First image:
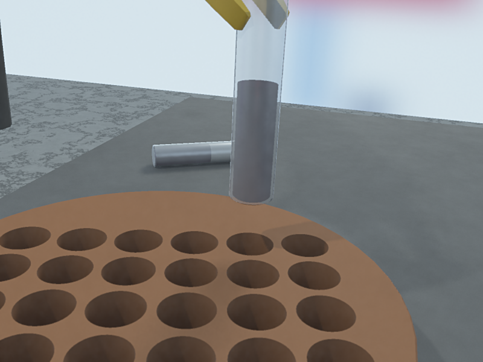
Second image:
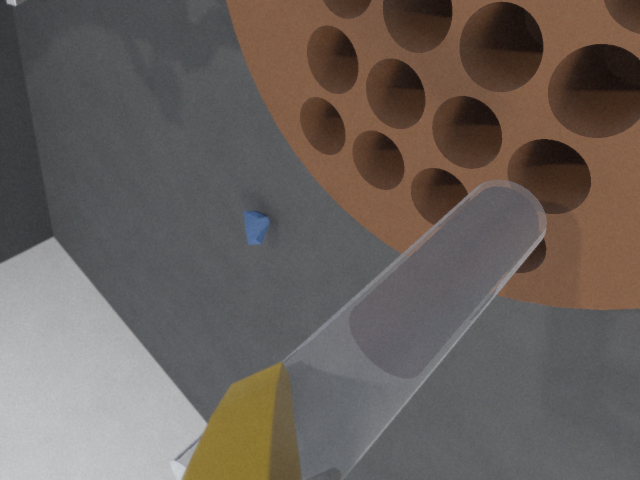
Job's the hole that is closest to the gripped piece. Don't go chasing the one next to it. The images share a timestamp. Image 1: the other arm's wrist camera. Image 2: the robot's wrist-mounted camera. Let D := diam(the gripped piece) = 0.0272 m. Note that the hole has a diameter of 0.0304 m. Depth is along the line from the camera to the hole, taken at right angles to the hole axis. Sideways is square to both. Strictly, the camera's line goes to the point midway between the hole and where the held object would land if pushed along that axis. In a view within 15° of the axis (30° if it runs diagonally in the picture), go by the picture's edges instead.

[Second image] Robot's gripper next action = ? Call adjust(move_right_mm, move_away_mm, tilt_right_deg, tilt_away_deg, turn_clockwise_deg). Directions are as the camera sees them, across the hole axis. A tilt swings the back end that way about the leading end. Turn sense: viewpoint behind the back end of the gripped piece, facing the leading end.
adjust(1.1, 0.9, 0, 0, 0)
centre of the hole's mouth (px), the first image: (249, 243)
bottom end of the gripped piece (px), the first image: (251, 197)
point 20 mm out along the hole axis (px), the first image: (251, 215)
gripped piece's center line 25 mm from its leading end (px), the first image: (253, 158)
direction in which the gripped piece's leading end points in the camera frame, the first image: [-0.05, 0.93, 0.37]
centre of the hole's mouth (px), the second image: (547, 177)
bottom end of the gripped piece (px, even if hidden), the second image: (506, 215)
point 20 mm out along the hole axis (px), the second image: (523, 201)
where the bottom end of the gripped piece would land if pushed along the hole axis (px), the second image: (546, 174)
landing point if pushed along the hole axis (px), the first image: (248, 244)
